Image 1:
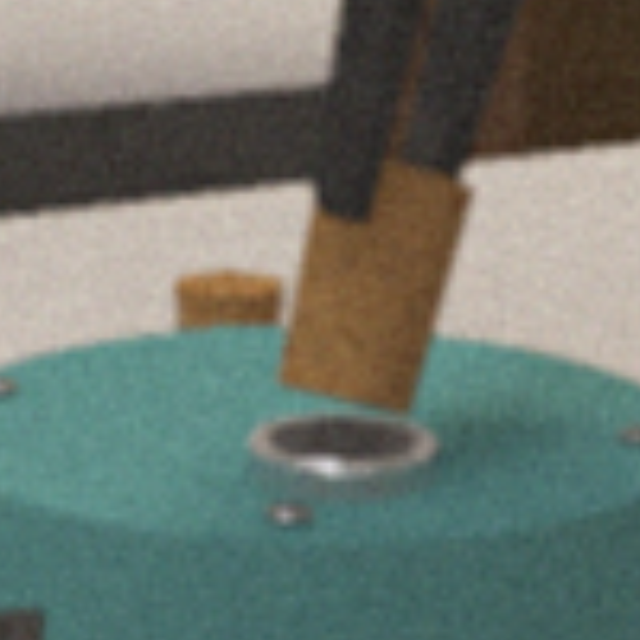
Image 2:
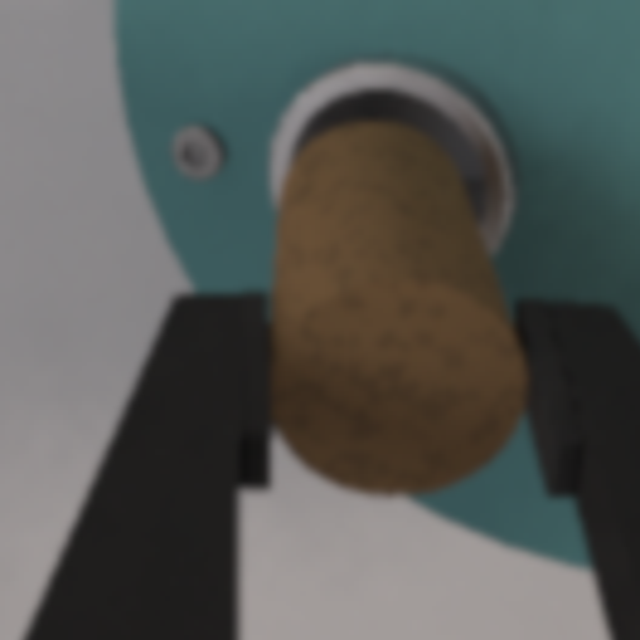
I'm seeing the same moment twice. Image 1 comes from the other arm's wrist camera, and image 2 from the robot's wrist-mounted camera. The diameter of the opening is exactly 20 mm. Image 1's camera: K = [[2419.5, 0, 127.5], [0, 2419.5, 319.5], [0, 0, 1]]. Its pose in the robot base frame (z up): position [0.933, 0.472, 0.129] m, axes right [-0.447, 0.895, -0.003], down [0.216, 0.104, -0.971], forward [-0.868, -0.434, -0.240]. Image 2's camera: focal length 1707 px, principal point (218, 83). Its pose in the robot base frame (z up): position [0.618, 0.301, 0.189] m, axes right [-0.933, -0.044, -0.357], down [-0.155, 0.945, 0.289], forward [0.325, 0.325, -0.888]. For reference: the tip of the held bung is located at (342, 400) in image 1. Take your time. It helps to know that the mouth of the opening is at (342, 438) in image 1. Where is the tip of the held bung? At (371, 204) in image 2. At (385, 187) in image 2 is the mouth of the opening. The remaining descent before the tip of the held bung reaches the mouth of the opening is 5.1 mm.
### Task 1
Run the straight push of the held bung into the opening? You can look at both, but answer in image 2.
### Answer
No. Tilt the held bung's tail end 20° left and 7° up in the image, pivoting on its leading end. Then guide it straight in.
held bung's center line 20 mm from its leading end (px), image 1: (379, 248)
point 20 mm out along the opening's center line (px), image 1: (345, 286)
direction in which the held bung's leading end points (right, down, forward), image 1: [-0.24, 0.97, -0.03]
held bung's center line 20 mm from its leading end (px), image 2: (387, 321)
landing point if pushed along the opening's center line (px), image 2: (386, 186)
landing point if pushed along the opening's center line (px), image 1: (341, 438)
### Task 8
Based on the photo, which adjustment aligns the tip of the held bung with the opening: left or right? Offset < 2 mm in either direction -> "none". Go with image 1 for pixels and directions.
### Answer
none
